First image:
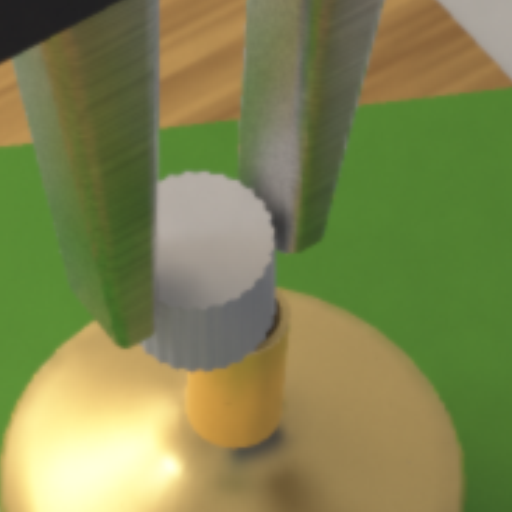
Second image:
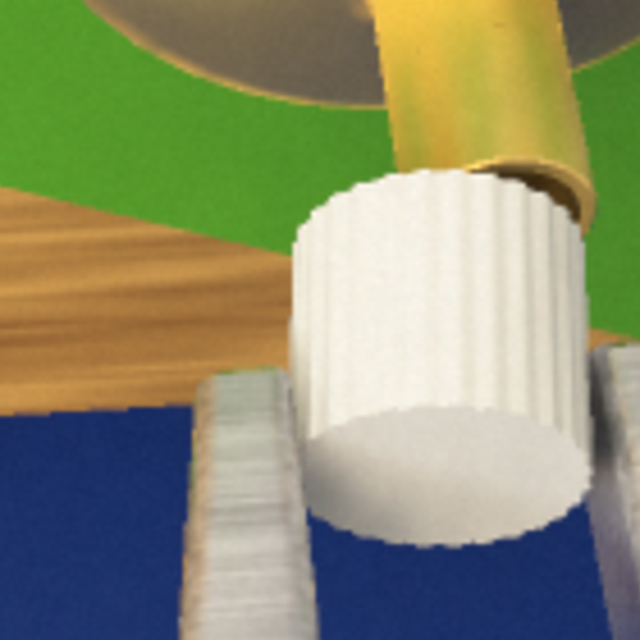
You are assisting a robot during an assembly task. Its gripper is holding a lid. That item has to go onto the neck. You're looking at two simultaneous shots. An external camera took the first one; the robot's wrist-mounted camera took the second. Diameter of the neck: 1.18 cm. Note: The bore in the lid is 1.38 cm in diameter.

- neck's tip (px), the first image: (239, 313)
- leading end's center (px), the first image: (200, 304)
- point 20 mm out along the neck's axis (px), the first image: (245, 207)
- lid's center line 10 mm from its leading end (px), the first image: (197, 262)
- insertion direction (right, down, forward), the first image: [0.06, 0.52, 0.85]
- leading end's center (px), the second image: (438, 253)
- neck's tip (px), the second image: (502, 221)
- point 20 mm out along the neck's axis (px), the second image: (551, 498)
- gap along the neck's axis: 3.3 mm
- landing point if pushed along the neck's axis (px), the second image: (431, 209)
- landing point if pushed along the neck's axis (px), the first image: (199, 321)
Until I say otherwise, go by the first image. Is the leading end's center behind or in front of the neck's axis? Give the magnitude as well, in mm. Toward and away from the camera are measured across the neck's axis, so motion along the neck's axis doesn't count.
1.4 mm in front
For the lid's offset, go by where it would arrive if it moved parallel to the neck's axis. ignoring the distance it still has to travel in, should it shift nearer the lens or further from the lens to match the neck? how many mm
further from the lens, 1.4 mm
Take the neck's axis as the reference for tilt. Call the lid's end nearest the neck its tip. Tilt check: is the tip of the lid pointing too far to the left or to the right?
right
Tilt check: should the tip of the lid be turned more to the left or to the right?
left
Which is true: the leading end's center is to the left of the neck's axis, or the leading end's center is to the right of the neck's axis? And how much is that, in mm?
4.6 mm left
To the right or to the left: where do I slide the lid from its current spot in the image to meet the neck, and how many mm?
To the right, 4.6 mm
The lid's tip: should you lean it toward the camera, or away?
toward
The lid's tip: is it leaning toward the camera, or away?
away
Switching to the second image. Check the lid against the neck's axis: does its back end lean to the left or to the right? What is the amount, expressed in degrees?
7° left
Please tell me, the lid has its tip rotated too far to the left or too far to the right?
Too far to the right.
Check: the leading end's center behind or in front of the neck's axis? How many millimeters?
2.4 mm in front
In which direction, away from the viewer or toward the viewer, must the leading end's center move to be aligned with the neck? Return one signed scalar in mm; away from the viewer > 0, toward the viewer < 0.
2.4
